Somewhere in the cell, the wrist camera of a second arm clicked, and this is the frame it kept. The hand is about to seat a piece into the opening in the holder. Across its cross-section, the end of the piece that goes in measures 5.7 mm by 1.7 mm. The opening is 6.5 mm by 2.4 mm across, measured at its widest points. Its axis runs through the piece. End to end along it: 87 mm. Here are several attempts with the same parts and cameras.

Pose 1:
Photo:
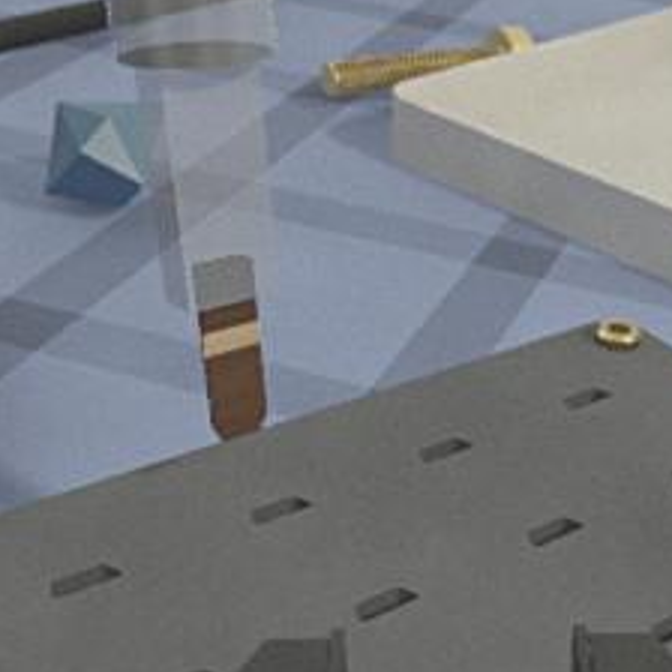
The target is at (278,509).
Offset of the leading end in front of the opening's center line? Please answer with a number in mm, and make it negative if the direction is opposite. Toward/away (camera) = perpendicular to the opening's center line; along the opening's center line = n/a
-1
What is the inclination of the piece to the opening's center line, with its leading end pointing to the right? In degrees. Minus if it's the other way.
5
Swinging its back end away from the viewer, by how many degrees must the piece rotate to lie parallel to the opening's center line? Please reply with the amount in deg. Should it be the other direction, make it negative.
-8
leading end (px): (238,434)
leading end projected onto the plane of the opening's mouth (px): (240,502)
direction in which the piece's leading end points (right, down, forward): [0.01, 0.83, 0.56]

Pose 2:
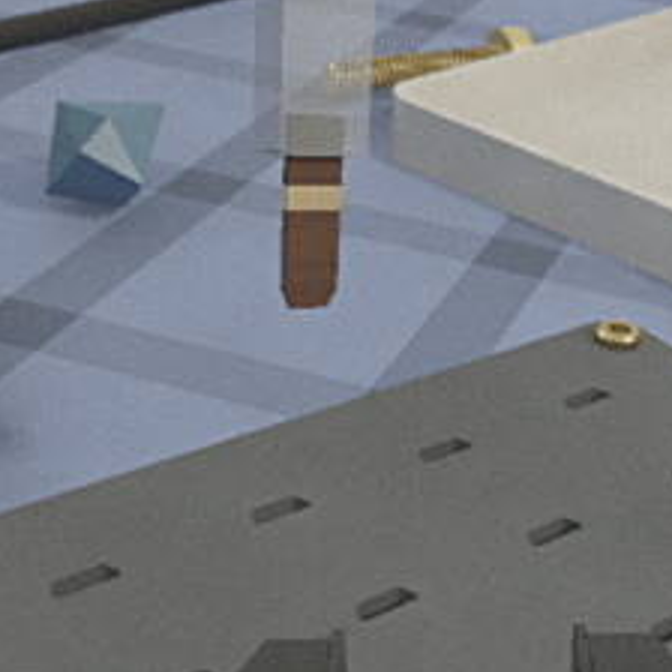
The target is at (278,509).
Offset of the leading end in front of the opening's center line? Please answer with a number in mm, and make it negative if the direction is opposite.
-5
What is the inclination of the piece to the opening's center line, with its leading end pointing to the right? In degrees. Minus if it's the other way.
-1
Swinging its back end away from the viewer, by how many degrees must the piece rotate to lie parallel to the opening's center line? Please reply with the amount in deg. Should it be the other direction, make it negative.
-16
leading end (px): (305,307)
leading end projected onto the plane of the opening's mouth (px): (303,482)
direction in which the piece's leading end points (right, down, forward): [-0.08, 0.90, 0.42]

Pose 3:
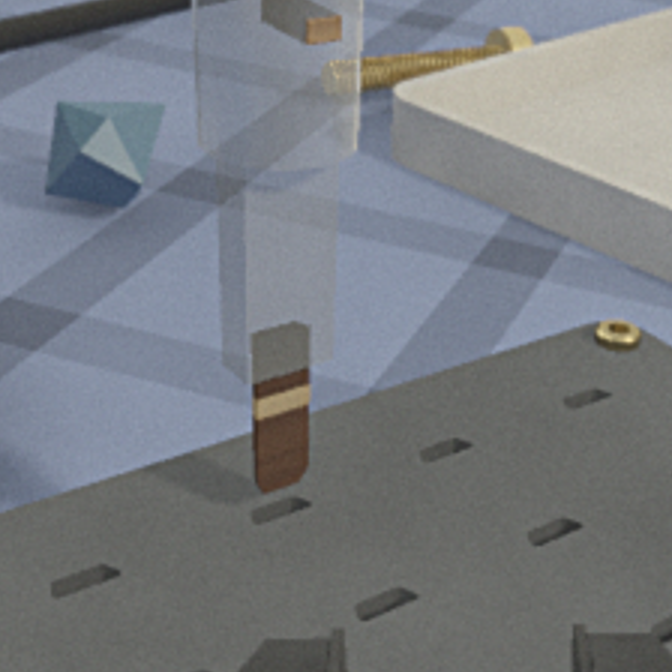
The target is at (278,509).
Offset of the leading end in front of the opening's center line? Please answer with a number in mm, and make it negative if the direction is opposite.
0
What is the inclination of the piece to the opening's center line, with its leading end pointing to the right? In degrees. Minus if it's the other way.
0
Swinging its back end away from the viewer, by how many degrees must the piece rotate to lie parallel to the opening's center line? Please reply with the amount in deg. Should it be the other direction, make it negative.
0
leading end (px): (278,485)
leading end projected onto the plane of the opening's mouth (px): (278,509)
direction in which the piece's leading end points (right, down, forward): [-0.09, 0.75, 0.65]

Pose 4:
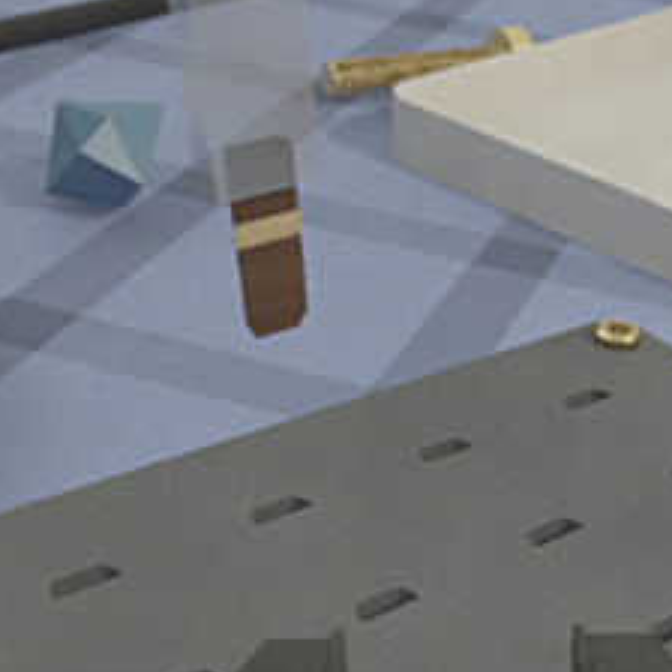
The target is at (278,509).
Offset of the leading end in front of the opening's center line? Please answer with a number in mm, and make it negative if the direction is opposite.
1
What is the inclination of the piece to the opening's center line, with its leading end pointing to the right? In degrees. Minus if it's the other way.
6
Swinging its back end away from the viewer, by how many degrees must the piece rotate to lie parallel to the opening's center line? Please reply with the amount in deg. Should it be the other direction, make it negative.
2
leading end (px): (275,329)
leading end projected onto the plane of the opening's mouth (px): (276,517)
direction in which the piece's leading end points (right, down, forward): [0.00, 0.72, 0.69]

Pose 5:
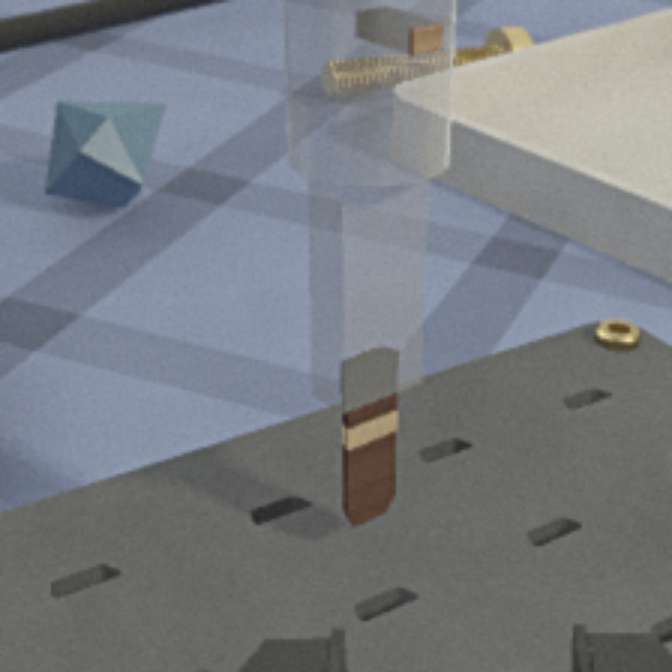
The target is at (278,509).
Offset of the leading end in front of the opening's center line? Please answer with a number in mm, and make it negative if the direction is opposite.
5
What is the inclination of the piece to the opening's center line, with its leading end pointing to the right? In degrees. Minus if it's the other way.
2
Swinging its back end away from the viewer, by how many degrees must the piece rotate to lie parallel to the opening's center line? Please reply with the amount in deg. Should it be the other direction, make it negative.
-3
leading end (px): (366,517)
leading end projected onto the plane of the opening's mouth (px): (364,545)
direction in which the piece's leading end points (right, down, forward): [-0.05, 0.78, 0.62]

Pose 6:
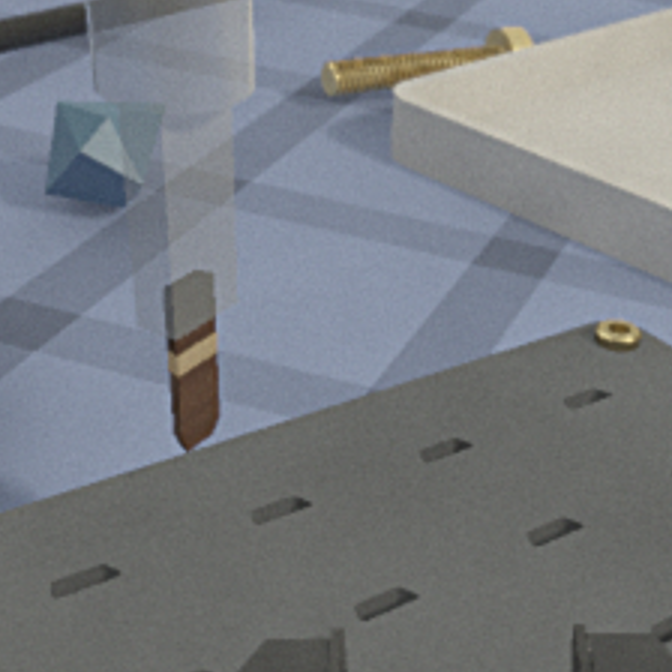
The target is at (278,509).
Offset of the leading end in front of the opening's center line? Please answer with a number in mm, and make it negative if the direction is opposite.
-3
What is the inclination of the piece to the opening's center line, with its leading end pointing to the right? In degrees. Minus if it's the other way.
1
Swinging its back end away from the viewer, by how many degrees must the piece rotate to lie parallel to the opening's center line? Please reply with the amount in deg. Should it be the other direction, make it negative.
0
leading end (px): (195,441)
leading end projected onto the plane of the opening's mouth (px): (198,491)
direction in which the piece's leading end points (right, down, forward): [-0.08, 0.75, 0.66]

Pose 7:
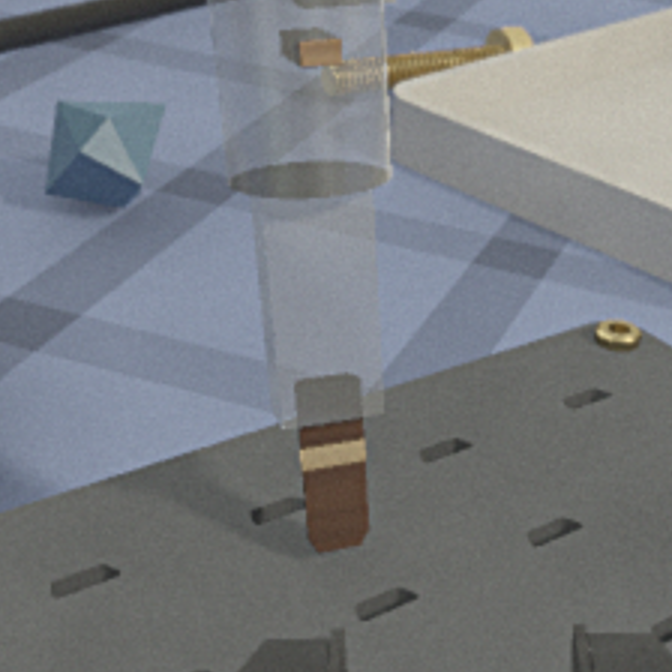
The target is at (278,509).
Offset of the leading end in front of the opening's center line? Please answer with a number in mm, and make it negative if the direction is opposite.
8
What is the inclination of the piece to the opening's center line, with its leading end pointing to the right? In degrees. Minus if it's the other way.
5
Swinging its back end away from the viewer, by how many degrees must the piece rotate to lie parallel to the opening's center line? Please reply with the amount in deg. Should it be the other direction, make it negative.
-8
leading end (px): (338,546)
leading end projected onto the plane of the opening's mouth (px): (337,560)
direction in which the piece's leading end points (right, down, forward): [0.02, 0.84, 0.55]

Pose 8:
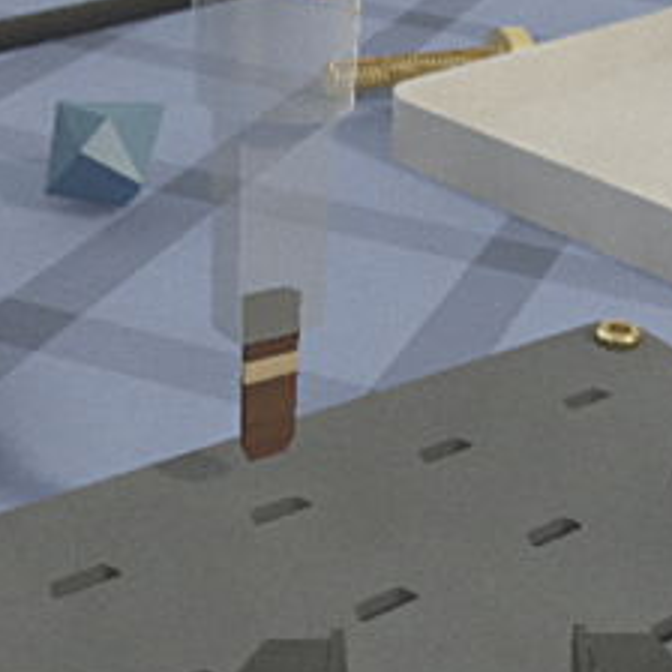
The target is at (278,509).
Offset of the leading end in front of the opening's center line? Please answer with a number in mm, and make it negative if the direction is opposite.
-2
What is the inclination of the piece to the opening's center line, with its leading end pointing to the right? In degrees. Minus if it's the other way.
-2
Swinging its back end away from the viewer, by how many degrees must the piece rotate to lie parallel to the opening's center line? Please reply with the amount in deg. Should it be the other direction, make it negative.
-2
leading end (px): (264,454)
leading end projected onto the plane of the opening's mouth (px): (264,498)
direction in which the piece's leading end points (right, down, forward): [-0.12, 0.77, 0.63]
